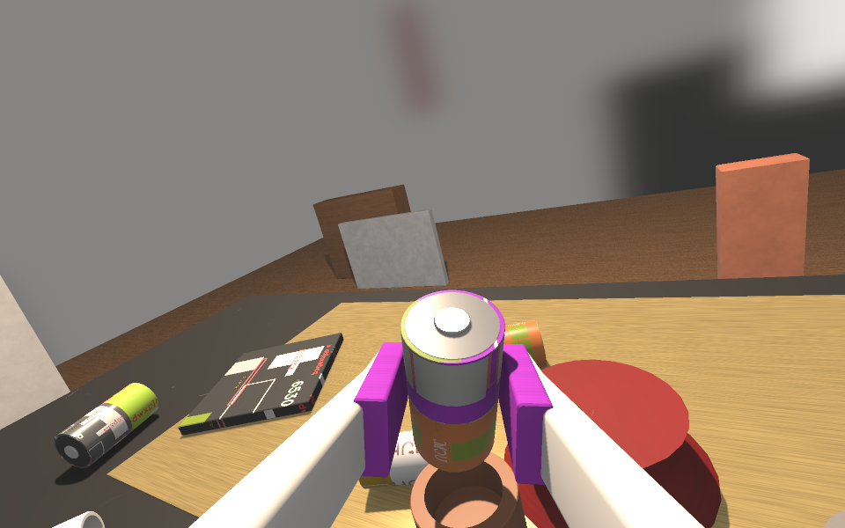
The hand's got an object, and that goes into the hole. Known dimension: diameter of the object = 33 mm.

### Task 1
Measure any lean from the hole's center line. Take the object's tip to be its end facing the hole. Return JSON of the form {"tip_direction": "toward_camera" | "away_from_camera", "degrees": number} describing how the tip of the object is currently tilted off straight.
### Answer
{"tip_direction": "away_from_camera", "degrees": 19}
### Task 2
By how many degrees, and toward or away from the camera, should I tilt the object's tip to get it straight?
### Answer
19 degrees, toward the camera.
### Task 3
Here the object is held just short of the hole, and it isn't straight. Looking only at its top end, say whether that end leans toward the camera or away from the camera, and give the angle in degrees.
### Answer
Toward the camera, 19°
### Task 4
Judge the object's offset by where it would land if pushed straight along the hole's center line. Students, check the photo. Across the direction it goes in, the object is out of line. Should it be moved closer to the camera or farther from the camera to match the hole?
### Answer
Closer
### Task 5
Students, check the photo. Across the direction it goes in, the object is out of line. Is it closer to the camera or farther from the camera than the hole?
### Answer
Farther
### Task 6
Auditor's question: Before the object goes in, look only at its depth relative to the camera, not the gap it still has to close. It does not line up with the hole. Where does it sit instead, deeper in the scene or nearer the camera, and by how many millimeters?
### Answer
Deeper in the scene, 2 mm
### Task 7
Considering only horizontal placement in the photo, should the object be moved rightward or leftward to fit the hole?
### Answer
It should be moved leftward.
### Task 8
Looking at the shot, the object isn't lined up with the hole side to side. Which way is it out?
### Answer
Right
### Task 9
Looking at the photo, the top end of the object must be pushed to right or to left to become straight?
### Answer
left
